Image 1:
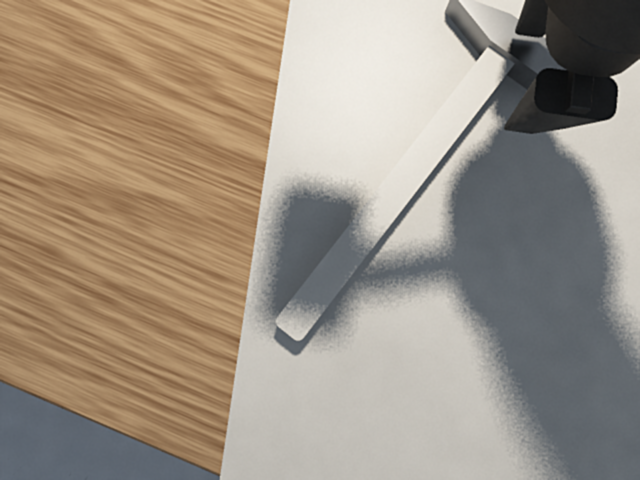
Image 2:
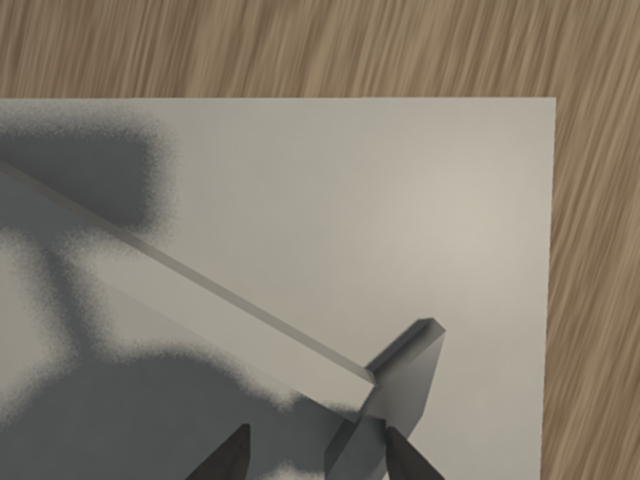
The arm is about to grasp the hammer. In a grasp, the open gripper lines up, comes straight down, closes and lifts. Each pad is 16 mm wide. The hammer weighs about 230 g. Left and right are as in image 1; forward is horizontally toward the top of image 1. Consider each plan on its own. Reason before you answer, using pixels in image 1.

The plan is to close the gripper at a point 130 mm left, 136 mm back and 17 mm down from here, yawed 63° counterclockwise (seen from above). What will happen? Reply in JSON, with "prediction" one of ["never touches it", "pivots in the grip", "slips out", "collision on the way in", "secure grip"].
Open fingertips: (251, 299) and (328, 356)
Their height above the table: 9 mm
Way in: clear.
The fingers overlap it by 6 mm from their tips.
Width at the pads: 17 mm
Once gripped, the pads press on it head-on.
Weight: about 230 g
Center of mass: (496, 68), 192 mm horizontally from the middle of where it's gripped
That's more twist than the pads can resist.
Answer: {"prediction": "pivots in the grip"}

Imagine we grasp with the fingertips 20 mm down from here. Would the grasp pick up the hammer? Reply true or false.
Open fingertips: (506, 138) and (515, 52)
Their height above the table: 6 mm
Way in: a finger hits the hammer at (535, 40).
Answer: false

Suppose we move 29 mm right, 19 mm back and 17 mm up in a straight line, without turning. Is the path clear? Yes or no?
Path of the gripper's tip: (523, 81) to (593, 103)
Height above the table: 26 mm to 43 mm
Nothing is in the way.
Answer: Yes
